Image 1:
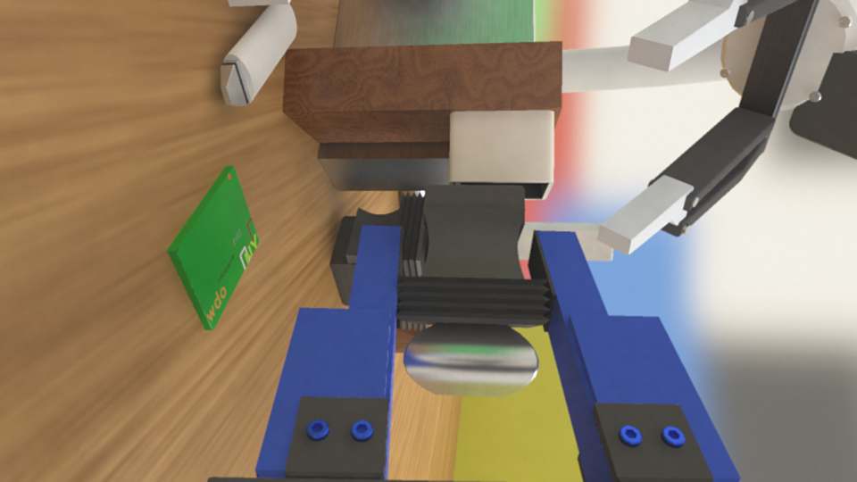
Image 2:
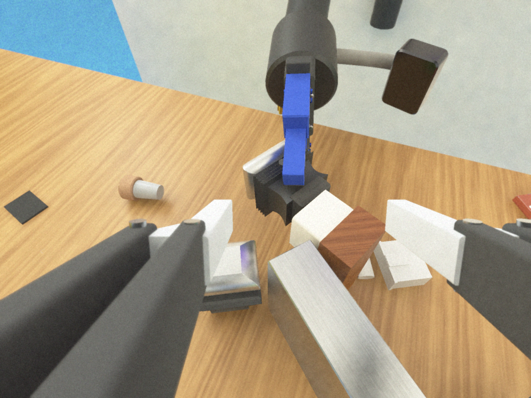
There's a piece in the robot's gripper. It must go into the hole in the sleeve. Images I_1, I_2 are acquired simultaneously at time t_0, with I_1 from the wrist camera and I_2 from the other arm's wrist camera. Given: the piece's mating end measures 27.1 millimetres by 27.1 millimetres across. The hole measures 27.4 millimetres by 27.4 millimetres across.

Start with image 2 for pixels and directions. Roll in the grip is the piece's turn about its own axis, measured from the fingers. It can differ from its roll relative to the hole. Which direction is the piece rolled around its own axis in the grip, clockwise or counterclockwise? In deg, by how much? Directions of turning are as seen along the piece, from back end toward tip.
counterclockwise, 7.1°

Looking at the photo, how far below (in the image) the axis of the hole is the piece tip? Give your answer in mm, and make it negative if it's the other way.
-8

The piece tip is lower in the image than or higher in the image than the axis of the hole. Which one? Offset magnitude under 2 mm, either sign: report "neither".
higher

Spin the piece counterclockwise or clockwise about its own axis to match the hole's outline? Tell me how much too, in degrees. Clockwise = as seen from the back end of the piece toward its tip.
counterclockwise, 1.6°

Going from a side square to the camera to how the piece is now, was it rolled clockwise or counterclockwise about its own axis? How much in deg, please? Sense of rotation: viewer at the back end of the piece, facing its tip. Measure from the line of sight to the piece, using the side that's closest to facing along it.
counterclockwise, 30.0°

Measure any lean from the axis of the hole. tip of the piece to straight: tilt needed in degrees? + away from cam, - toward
+2.0°

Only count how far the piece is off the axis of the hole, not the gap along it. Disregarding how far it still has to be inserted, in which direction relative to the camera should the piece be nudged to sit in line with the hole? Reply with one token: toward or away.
toward

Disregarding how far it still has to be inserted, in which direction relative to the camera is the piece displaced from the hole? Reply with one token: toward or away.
away

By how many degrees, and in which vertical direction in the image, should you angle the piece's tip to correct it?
3.3° up

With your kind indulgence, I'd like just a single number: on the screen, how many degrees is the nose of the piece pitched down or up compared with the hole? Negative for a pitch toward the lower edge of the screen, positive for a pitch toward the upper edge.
-3.3°
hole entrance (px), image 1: [500, 191]
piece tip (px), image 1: [475, 196]
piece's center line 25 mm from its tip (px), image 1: [473, 281]
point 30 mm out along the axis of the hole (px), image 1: [499, 285]
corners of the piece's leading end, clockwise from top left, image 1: [427, 184], [522, 185], [516, 207], [435, 205]
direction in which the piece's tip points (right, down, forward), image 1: [0.03, -0.99, 0.16]
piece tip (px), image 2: [314, 208]
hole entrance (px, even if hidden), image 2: [307, 217]
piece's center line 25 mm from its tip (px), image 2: [289, 186]
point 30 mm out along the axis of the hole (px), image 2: [273, 190]
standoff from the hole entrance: 4 mm
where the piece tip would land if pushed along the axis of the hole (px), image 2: [319, 211]
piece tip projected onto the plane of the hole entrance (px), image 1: [475, 182]
